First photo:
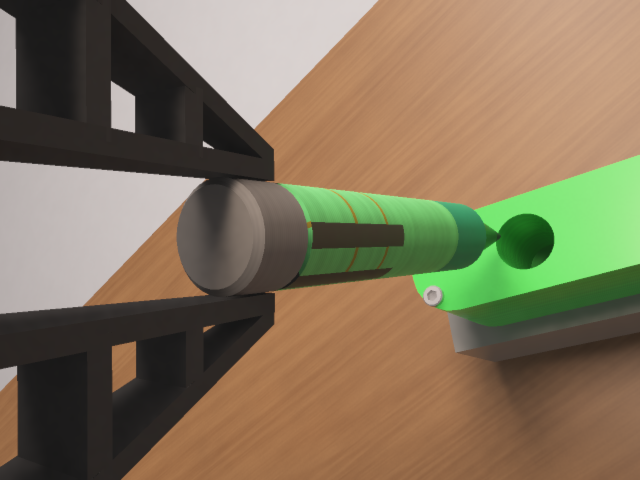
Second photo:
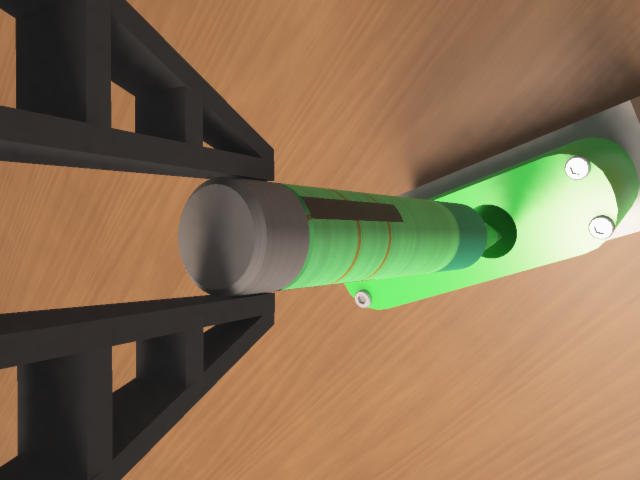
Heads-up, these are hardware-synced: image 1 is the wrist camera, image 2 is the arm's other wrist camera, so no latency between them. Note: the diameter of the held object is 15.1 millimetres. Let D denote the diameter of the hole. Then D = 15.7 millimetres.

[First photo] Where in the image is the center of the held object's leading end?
[498, 236]
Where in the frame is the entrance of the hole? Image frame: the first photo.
[524, 241]
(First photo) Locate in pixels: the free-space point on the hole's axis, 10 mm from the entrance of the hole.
[513, 232]
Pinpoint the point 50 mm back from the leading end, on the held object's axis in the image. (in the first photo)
[416, 236]
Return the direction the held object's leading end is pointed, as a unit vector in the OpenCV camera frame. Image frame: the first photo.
[0.57, -0.01, 0.82]
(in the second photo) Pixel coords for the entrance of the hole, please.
[489, 231]
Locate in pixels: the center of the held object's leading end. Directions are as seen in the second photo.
[498, 236]
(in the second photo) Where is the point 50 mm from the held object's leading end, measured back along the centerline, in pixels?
[417, 236]
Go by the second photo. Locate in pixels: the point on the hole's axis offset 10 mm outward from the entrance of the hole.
[476, 240]
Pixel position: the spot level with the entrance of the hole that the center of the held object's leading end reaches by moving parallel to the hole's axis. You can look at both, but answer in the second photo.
[507, 230]
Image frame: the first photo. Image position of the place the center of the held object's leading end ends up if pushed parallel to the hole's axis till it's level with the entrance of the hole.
[505, 242]
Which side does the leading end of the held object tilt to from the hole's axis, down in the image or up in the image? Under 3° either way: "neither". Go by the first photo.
up
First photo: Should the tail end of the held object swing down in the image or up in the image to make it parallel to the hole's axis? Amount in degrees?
up, 14°
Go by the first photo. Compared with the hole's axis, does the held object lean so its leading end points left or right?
right
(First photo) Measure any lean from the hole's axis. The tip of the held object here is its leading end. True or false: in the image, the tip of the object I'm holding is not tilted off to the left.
True
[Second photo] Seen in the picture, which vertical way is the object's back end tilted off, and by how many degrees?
Up, 14°
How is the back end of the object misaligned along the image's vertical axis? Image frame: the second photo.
Tilted up
